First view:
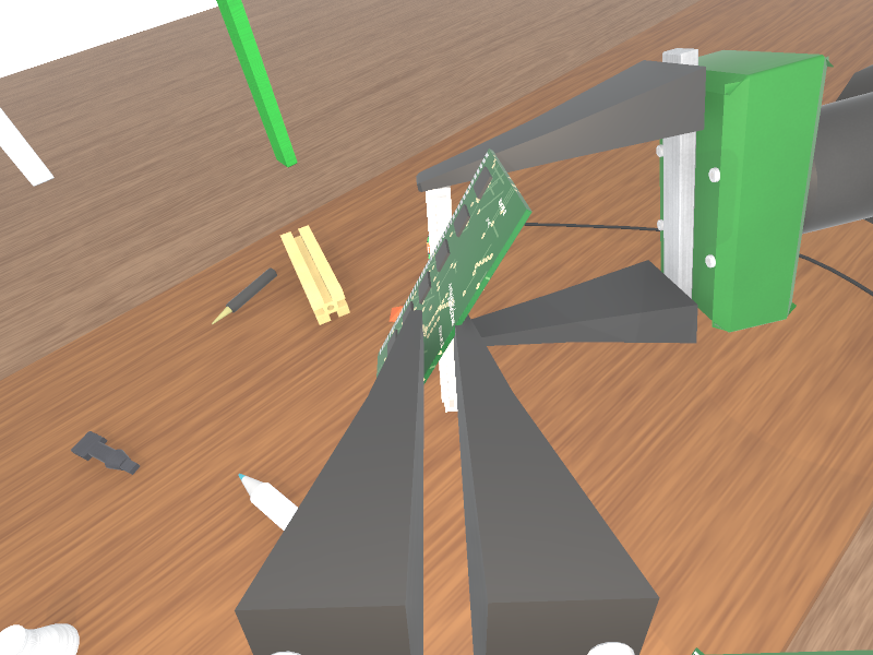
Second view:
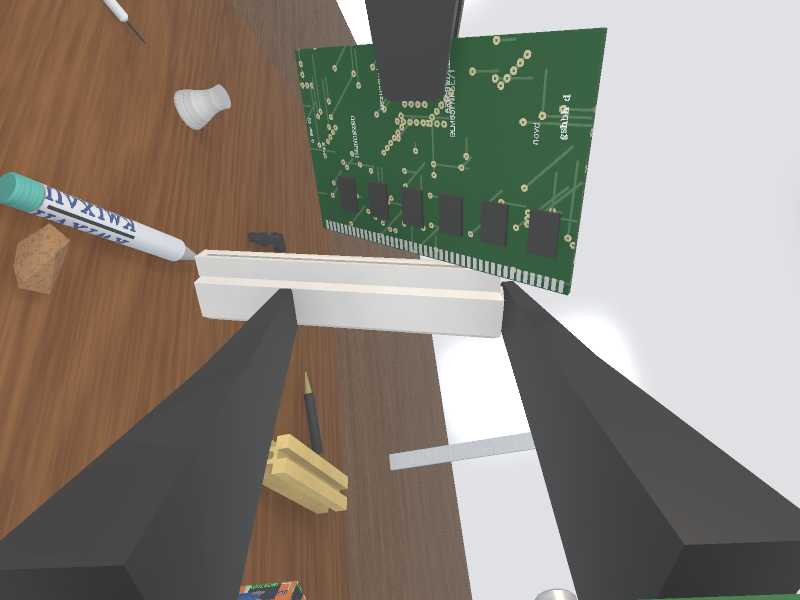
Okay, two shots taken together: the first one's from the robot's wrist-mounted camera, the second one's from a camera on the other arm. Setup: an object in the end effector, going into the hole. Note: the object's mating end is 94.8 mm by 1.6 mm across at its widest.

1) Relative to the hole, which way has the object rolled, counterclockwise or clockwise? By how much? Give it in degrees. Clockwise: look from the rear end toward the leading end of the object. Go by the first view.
31 deg clockwise
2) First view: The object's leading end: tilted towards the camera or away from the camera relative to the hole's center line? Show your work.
If it were straight, the object would be seen about 24° from end-on
It's seen about 26° from end-on
Its rear end leans 26 - 24 = 2° away from the camera, so its leading end points towards the camera
Answer: towards
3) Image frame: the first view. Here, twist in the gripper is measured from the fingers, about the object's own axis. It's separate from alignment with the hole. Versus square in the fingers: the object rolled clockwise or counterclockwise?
clockwise
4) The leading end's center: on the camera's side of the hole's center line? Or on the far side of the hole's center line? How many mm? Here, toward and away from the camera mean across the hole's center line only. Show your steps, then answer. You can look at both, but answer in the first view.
The first view: leading end at (428, 263), hole at (446, 319)
The second view: leading end at (423, 255), hole at (342, 259)
Let g be the gap along the axis, d the offset away from the first view's camera, and s the offset to the right in the first view
s ≈ -6.4 mm
In the first view it looks -21.7 mm out along the axis: 0.5 g + 0.87 d + 0.03 s = -21.7
In the second view it looks -0.3 mm out along the axis: 0.92 g + 0.13 d - 0.36 s = -0.3
Solving: g = 0.7 mm, d = -25.1 mm
Answer: 25.1 mm to the camera's side
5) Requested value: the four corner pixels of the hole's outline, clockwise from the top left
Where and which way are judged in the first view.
(435, 210), (442, 209), (454, 405), (449, 405)
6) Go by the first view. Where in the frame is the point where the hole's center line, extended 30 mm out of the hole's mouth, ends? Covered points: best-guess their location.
(448, 360)
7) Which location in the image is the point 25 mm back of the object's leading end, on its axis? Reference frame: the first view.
(432, 295)
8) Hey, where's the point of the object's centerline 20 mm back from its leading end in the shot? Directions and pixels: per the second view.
(421, 194)
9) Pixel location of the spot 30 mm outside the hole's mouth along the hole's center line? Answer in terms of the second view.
(335, 163)
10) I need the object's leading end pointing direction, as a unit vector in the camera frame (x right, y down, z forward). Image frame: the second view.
[0.07, 0.86, 0.50]
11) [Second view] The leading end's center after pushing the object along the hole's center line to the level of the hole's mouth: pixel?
(423, 257)
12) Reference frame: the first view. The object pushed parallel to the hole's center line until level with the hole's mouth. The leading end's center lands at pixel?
(428, 262)
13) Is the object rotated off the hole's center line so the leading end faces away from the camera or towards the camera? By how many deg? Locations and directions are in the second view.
2 deg away
